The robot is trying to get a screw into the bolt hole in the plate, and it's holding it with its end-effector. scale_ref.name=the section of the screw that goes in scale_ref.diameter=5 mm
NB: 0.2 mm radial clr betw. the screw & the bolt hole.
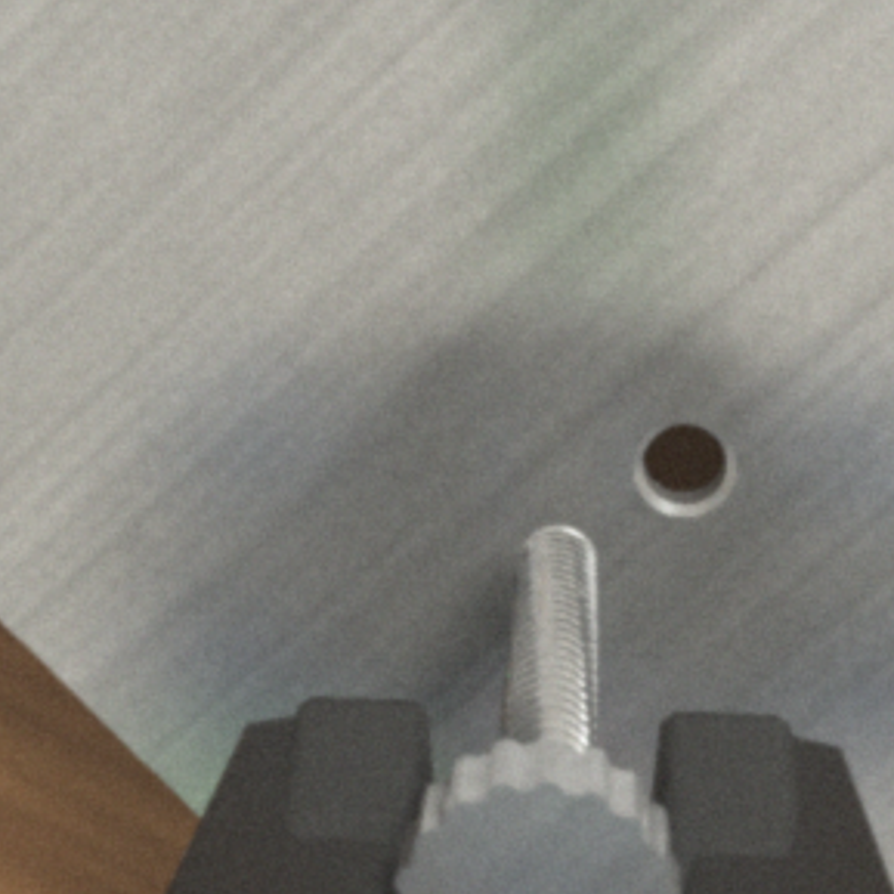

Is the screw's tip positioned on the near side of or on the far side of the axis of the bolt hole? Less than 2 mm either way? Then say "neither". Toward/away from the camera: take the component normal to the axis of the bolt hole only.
Far side

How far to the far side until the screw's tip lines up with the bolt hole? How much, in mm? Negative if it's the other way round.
-4.2

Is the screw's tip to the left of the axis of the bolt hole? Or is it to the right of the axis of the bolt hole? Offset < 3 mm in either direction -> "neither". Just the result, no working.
Left
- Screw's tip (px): (557, 561)
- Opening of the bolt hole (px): (685, 467)
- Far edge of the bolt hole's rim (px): (686, 508)
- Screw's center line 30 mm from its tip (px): (540, 851)
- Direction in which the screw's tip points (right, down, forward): [0.02, -0.15, 0.99]
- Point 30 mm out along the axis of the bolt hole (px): (717, 712)
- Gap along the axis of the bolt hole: 4.1 mm
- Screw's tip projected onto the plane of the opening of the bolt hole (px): (559, 534)
